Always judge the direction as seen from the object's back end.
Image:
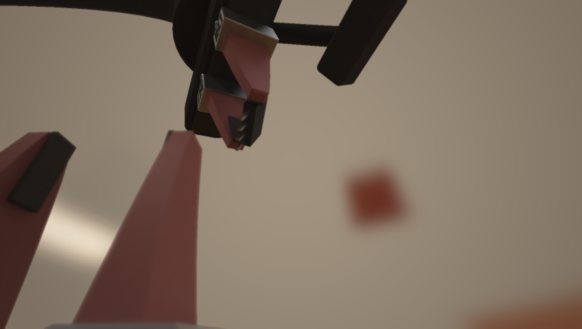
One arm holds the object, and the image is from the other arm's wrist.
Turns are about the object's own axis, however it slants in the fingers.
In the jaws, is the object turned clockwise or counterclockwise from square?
clockwise
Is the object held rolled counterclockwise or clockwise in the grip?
clockwise
